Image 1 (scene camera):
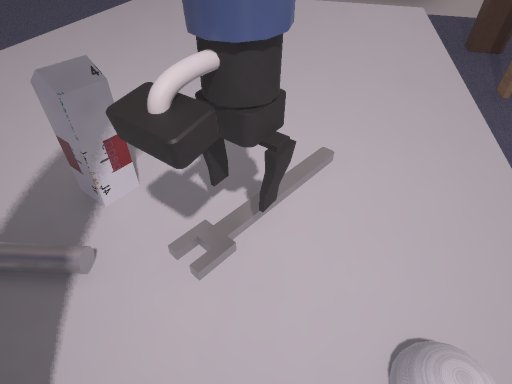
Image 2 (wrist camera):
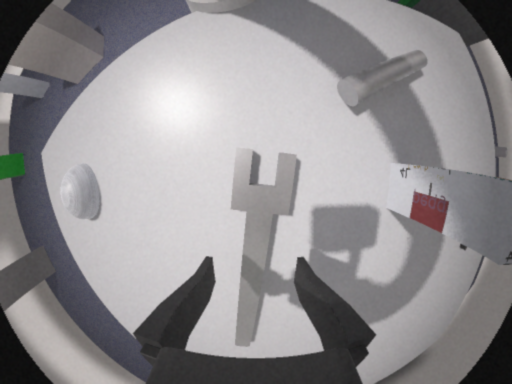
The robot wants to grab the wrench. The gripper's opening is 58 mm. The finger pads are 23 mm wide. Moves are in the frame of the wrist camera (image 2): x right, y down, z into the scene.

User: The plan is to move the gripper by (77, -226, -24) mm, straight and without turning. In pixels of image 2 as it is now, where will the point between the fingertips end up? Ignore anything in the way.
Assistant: (335, 14)

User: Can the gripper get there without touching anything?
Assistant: Yes.

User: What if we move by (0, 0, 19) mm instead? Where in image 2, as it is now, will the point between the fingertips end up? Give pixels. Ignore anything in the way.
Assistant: (254, 261)

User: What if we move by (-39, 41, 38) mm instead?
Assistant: (216, 288)

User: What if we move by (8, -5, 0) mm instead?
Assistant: (266, 265)

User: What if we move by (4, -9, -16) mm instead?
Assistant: (261, 269)
